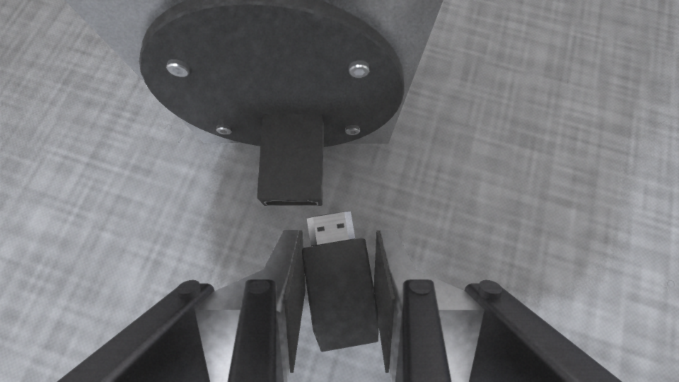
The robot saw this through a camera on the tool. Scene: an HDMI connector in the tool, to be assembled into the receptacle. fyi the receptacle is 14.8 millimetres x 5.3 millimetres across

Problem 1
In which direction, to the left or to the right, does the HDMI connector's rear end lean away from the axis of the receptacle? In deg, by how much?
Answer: 10° right

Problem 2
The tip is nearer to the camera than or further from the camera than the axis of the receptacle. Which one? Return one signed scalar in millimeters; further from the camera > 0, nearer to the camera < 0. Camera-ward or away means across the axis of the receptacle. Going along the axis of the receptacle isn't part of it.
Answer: 8

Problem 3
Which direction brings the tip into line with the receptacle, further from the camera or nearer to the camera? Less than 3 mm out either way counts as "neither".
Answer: nearer

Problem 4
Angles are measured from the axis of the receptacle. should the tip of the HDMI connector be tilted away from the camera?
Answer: yes

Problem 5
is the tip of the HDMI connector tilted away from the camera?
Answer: no

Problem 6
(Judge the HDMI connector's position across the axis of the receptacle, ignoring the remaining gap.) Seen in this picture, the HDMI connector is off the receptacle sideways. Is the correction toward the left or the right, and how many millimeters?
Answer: Toward the left, 11 mm

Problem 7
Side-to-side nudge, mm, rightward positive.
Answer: -11 mm
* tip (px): (328, 214)
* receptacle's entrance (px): (291, 203)
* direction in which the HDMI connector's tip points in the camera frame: [-0.16, -0.98, 0.14]
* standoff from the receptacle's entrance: 1 mm
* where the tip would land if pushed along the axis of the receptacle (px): (328, 209)
